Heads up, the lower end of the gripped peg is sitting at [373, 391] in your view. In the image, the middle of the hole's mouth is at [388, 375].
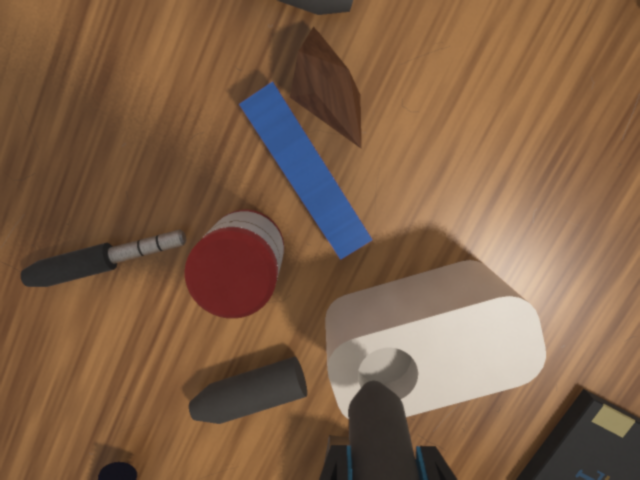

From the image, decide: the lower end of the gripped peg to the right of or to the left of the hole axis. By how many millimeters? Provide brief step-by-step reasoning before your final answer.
Tip at [373, 391], hole at [388, 375]
Gap along the axis ≈ 8.4 mm
Pushed straight in, it lands at [370, 378]
Its miss has a component of 17.6 px left
Scale that way ≈ 3.02 px/mm
Offset = 17.6 / 3.02 = 5.8 mm
=> 5.8 mm left
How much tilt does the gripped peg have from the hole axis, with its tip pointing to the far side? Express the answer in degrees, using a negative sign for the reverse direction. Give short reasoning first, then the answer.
Tip at [373, 391]
30 mm back along its center line: [382, 460]
If it were straight, that would be at [386, 454]
The difference has a component of 5.3 px to the far side
At about 3.37 px/mm, that's 5.3 / 3.37 = 1.6 mm
Its tail end leans asin(1.6 / 30) = 3° that way, so its tip points to the near side
=> -3
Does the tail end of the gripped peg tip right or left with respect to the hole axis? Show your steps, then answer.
Tip at [373, 391]
30 mm back along its center line: [382, 460]
If it were straight, that would be at [386, 454]
The difference has a component of 5.4 px left
At about 3.89 px/mm, that's 5.4 / 3.89 = 1.4 mm
Its tail end leans asin(1.4 / 30) = 3° that way, so its tip points right
=> left
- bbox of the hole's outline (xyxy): [358, 347, 418, 402]
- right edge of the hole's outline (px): [417, 368]
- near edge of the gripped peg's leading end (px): [370, 380]
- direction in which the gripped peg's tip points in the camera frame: [0.03, -0.30, 0.95]
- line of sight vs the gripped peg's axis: 35°
